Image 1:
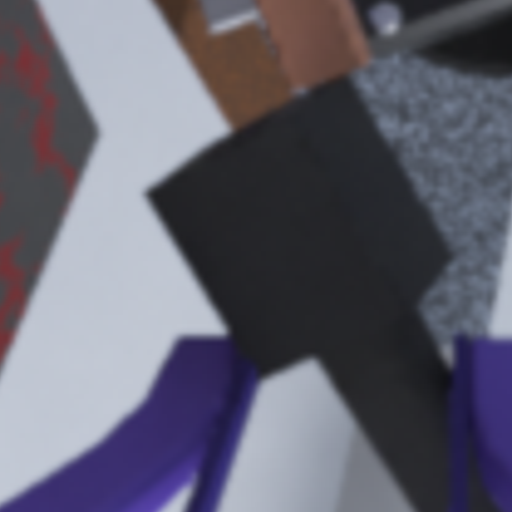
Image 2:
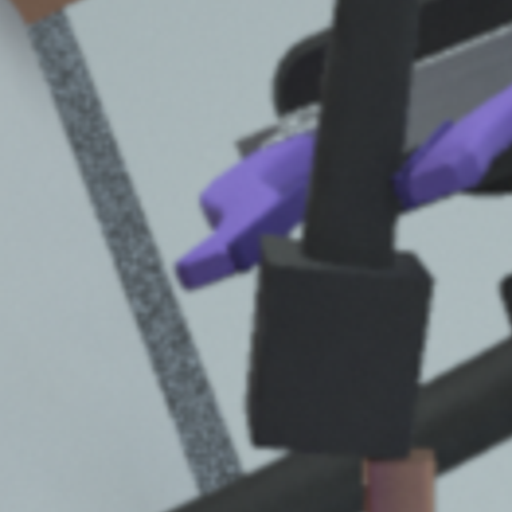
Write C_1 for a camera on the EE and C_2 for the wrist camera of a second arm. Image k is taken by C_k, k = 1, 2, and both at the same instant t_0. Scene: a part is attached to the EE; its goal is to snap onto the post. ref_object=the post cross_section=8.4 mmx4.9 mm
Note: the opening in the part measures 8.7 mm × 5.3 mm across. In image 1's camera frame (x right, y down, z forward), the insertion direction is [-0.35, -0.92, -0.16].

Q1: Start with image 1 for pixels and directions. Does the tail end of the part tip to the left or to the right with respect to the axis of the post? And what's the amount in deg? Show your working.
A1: Leading end at [245, 130]
30 mm back along its center line: [400, 389]
If it were straight, that would be at [357, 407]
The difference has a component of 46.0 px to the right
At about 10.06 px/mm, that's 46.0 / 10.06 = 4.6 mm
Its tail end leans asin(4.6 / 30) = 9° that way, so its leading end points to the left
Answer: Right, 9°
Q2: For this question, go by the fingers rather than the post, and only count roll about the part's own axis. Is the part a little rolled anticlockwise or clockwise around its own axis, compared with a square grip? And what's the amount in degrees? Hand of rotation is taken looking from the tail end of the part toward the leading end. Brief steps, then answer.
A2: Across its leading end, its midline runs from [173, 168] to [321, 89]
Square in the fingers, that would run from [163, 177] to [329, 82]
So it's rolled about 19° anticlockwise
Answer: Anticlockwise, 19°
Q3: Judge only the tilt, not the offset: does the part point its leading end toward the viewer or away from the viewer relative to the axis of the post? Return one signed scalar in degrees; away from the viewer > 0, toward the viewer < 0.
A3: 2
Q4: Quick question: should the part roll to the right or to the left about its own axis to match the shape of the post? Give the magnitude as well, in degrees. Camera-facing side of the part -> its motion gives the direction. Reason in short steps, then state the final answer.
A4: Across its leading end, its midline runs from [173, 168] to [321, 89]
Matched to the post, that would run from [166, 174] to [327, 84]
So it's rolled about 13° to the left
Answer: Right, 13°
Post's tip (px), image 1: [332, 75]
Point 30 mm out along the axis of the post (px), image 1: [440, 352]
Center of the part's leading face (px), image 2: [324, 432]
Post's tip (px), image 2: [399, 455]
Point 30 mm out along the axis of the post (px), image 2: [393, 201]
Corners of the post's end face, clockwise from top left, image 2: [366, 448], [435, 448], [433, 462], [362, 462]
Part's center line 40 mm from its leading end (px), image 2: [365, 94]
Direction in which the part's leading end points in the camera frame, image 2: [-0.16, 0.92, 0.35]
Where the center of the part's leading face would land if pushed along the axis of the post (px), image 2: [325, 446]
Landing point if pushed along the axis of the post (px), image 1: [239, 113]
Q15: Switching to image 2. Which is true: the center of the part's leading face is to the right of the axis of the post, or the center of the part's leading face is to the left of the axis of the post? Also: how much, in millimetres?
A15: Left, 8.8 mm
